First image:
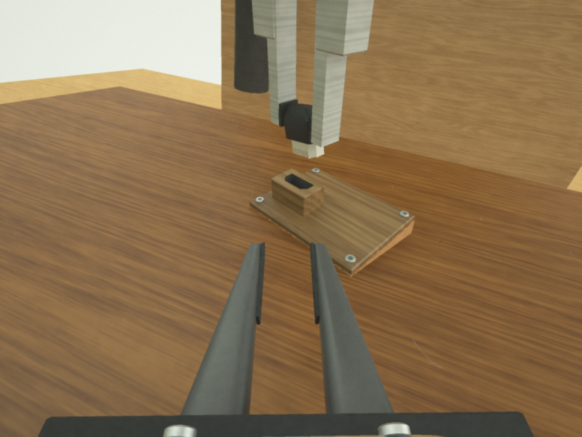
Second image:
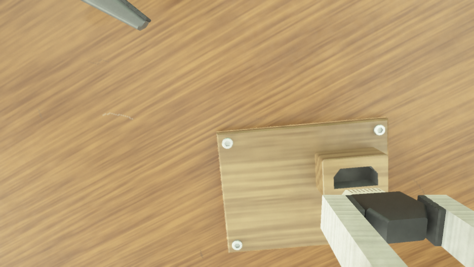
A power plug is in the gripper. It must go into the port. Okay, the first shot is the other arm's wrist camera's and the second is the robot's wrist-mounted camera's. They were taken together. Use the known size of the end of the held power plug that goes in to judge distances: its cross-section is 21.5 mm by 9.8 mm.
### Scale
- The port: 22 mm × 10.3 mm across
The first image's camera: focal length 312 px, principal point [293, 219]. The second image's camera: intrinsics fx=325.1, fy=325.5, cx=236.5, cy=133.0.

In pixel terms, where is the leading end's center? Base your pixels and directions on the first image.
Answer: [306, 153]
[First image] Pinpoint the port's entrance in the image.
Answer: [297, 181]
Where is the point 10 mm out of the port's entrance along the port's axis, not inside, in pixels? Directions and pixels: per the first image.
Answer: [297, 169]
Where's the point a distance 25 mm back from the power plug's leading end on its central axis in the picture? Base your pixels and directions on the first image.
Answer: [302, 112]
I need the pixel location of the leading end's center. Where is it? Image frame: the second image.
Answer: [360, 199]
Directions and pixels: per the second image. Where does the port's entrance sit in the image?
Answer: [355, 177]
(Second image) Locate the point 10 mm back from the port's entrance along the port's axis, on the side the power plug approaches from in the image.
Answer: [363, 184]
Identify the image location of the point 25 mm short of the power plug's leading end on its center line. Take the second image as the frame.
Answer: [399, 225]
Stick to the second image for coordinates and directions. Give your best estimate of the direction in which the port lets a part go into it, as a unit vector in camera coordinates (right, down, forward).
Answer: [0.00, -0.19, 0.98]
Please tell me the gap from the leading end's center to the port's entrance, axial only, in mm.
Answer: 23 mm
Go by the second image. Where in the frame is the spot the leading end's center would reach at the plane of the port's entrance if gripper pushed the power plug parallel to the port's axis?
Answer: [343, 181]
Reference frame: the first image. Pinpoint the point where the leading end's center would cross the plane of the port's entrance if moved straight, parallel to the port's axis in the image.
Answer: [305, 184]
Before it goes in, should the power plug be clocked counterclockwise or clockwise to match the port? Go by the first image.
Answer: counterclockwise
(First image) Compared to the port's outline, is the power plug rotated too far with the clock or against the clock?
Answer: with
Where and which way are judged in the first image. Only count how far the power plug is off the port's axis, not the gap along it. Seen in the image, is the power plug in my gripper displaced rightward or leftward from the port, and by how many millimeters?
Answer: Rightward, 6 mm
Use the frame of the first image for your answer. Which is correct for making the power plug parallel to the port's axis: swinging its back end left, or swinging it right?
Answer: right
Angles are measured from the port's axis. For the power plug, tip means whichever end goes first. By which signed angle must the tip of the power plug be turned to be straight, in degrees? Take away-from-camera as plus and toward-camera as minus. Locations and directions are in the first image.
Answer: +7°
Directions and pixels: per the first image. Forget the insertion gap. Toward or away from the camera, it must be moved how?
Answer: Away from the camera
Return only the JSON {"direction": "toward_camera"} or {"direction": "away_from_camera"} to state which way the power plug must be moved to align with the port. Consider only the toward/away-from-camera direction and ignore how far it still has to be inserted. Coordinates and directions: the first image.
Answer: {"direction": "away_from_camera"}
